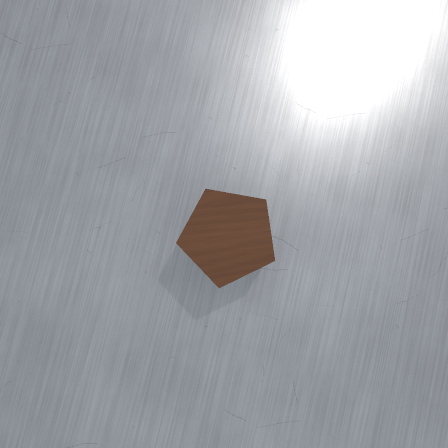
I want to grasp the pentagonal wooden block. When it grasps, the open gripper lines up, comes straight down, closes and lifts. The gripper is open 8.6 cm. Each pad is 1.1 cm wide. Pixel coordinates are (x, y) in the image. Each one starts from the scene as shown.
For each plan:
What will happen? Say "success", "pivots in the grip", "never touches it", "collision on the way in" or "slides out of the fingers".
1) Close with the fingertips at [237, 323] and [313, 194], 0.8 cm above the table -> slides out of the fingers
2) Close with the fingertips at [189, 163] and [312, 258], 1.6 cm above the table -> slides out of the fingers
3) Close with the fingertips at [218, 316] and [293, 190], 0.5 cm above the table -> slides out of the fingers
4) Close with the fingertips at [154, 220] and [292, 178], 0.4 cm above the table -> slides out of the fingers
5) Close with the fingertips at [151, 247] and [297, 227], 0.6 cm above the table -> success
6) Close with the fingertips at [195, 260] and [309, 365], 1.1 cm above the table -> collision on the way in
